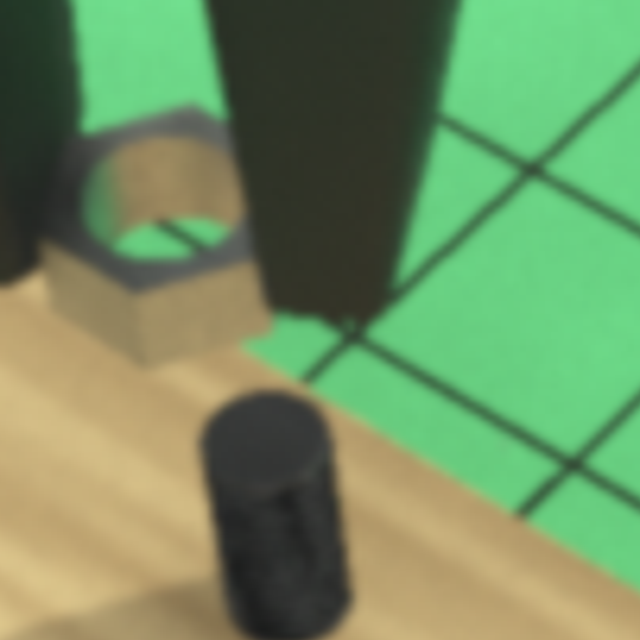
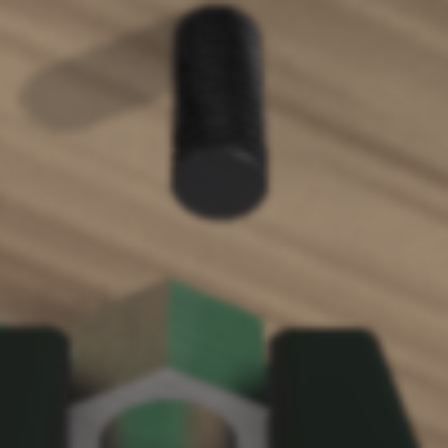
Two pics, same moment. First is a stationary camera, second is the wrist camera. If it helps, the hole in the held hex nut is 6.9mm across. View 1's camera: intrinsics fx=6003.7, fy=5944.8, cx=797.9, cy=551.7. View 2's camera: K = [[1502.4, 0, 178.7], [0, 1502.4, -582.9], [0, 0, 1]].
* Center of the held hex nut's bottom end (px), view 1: (176, 278)
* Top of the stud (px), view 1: (264, 436)
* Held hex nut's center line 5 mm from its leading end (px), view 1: (164, 199)
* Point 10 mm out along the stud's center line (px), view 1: (242, 285)
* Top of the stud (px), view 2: (220, 187)
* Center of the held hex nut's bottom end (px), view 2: (169, 349)
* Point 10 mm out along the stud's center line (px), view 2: (223, 349)
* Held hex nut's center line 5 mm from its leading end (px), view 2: (168, 445)
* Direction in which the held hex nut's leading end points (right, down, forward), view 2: [0.00, -0.36, 0.93]
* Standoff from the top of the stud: 1.00 cm
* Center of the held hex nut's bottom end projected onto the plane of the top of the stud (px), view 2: (171, 187)
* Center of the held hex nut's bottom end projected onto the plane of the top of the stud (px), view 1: (200, 429)
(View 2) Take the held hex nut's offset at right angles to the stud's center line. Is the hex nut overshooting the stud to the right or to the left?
left
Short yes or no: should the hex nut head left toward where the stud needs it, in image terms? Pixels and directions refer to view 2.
No
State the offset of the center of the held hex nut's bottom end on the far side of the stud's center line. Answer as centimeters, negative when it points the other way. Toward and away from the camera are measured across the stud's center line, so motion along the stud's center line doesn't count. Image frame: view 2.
-0.01
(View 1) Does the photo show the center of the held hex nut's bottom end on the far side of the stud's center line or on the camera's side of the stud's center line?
Far side
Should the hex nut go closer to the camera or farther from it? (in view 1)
Closer
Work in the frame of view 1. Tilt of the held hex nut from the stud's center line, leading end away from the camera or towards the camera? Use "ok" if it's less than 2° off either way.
ok
